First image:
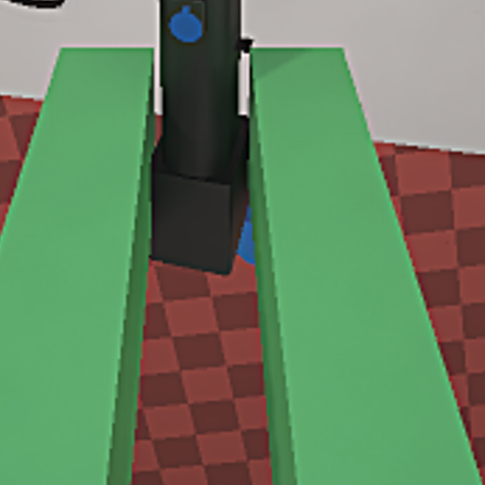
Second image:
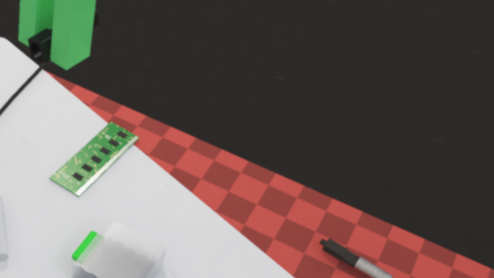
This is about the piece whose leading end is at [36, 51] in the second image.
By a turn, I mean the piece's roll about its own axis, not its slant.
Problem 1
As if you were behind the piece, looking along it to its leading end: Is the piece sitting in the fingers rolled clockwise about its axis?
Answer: Yes

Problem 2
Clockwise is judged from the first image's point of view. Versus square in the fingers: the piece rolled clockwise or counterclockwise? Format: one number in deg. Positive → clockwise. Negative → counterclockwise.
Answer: 14.2

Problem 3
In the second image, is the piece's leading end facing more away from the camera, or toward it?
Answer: Toward

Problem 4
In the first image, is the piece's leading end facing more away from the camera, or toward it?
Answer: Away
